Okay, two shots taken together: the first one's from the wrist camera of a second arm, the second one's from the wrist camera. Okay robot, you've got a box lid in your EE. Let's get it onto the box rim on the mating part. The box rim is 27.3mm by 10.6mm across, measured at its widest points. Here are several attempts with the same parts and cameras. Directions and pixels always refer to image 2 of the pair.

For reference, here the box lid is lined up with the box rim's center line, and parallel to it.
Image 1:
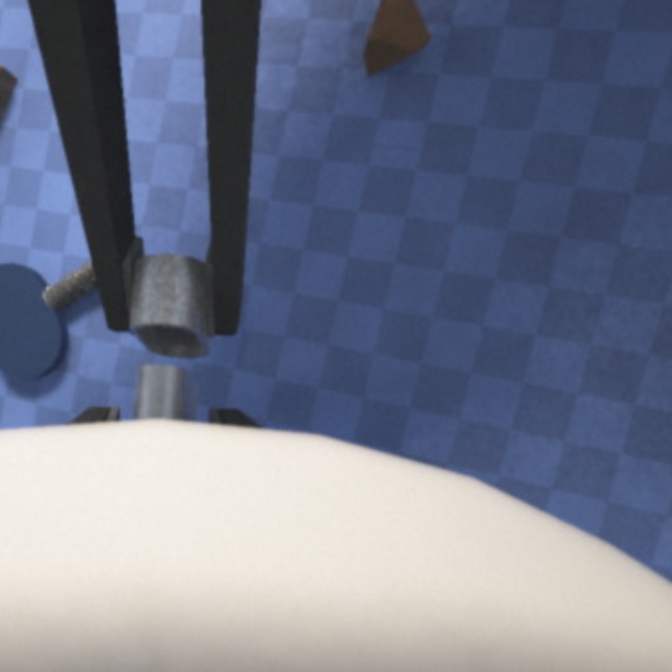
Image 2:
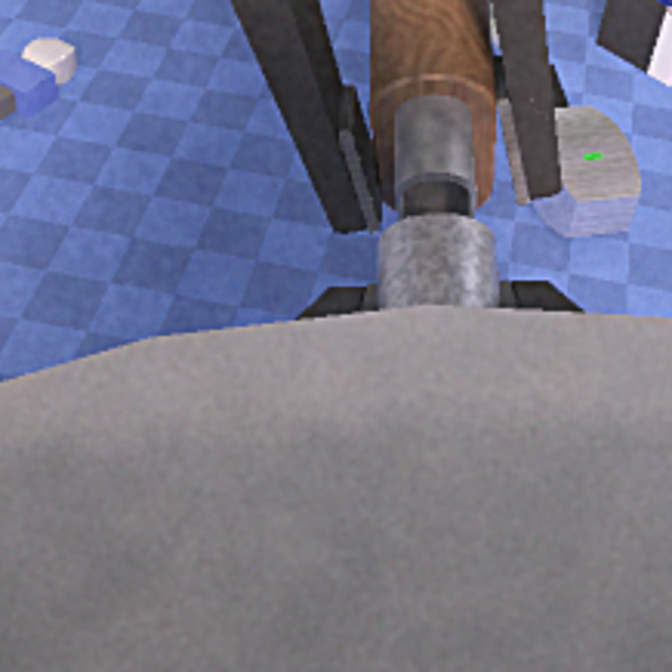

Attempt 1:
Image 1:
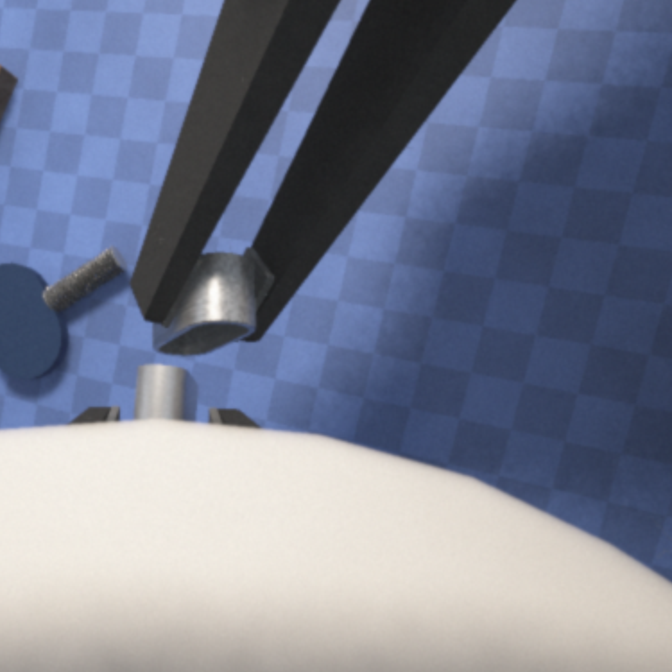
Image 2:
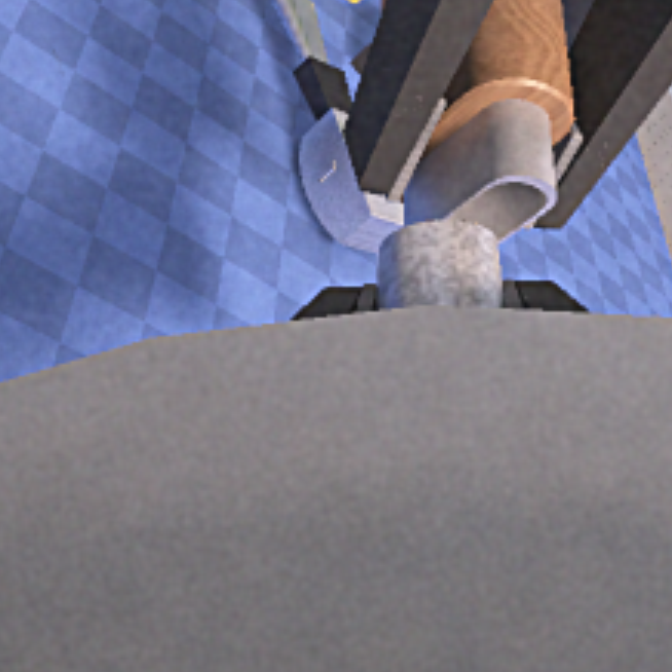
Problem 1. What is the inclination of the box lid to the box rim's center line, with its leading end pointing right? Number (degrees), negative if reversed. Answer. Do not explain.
-2.8
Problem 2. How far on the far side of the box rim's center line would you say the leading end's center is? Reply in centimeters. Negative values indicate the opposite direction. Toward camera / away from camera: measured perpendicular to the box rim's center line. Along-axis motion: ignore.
-0.17
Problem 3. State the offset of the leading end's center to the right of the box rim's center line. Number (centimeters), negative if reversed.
-0.63
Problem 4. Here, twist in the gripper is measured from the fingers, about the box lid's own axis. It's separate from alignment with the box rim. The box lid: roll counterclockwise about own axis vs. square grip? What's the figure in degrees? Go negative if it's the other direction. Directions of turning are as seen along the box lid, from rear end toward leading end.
-4.7
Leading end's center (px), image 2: (433, 278)
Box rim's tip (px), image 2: (477, 227)

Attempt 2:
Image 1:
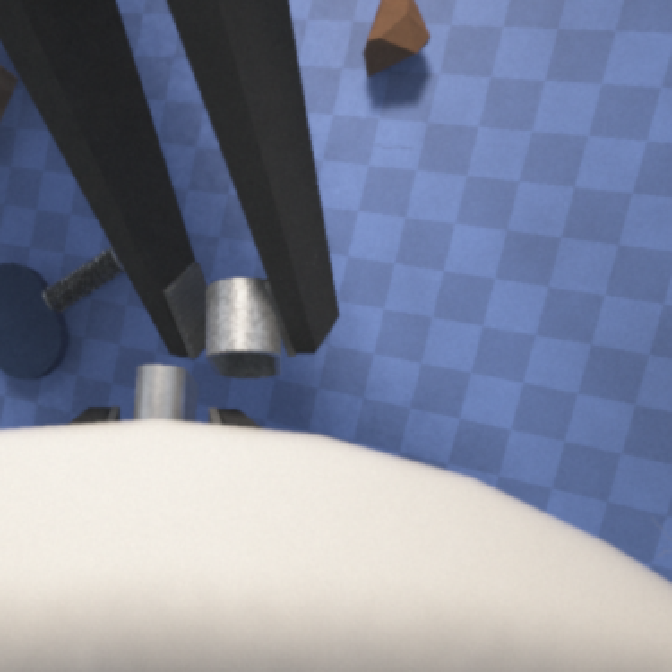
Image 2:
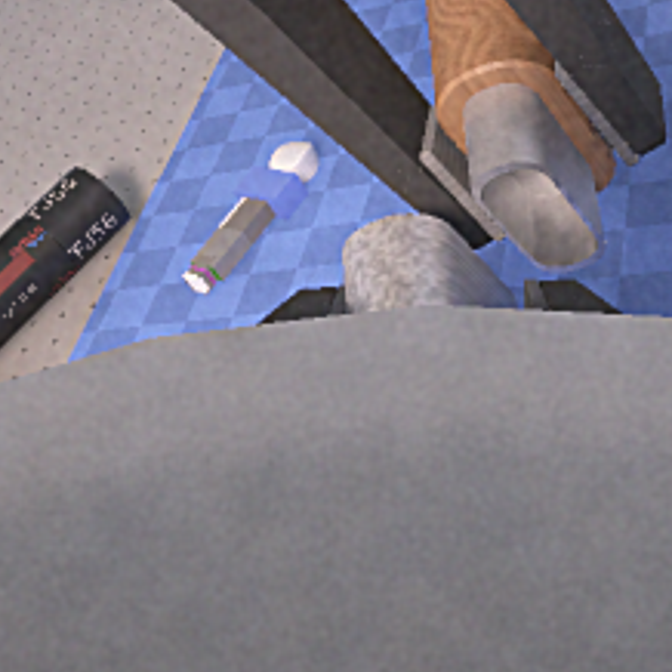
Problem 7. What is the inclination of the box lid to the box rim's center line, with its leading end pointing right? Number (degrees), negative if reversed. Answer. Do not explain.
-2.8
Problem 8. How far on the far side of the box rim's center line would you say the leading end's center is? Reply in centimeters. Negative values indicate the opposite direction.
0.63
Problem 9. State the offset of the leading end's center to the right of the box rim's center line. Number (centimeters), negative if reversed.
-1.53
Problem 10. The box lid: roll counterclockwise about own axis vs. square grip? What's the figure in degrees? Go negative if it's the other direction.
27.3
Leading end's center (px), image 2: (433, 279)
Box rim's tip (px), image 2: (541, 221)
